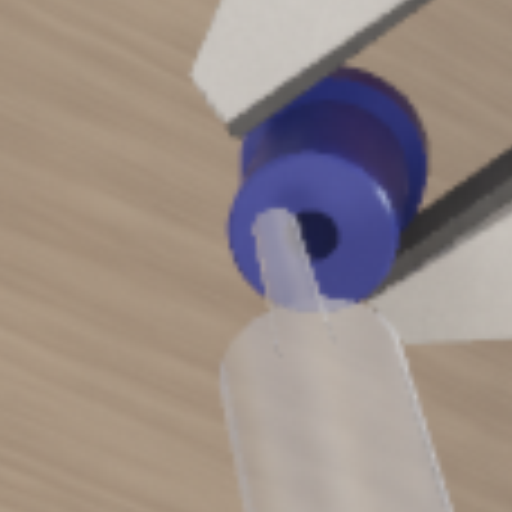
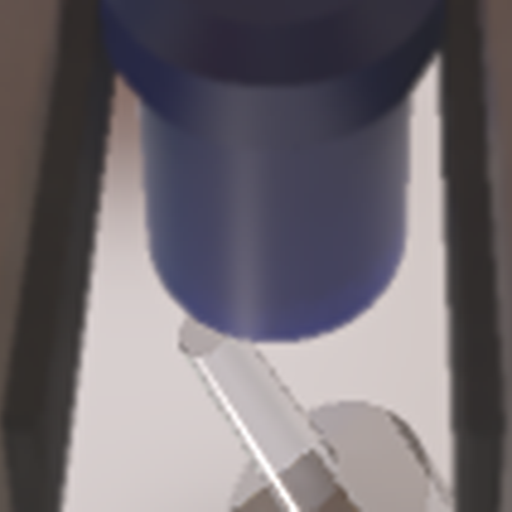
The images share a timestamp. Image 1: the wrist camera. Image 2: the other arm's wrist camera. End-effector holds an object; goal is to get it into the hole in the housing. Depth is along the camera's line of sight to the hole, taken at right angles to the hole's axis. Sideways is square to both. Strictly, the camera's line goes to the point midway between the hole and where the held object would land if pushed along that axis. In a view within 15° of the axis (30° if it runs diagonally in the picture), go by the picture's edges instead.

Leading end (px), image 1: (275, 226)
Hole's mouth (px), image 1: (311, 235)
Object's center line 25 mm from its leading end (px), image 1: (329, 439)
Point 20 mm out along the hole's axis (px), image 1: (281, 328)
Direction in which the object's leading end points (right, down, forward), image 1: [-0.25, -0.60, 0.76]
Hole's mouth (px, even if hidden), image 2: (277, 228)
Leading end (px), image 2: (205, 329)
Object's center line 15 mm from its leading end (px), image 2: (308, 480)
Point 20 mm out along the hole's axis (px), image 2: (280, 442)
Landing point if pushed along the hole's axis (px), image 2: (201, 238)
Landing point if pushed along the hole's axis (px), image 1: (287, 193)
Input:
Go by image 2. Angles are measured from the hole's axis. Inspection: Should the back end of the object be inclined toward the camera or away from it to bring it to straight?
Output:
The back end should be inclined 4° away from the camera.
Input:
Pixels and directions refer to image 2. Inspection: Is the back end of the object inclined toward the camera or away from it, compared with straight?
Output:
The back end is inclined 4° toward the camera.
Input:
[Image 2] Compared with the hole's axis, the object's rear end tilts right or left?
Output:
Right
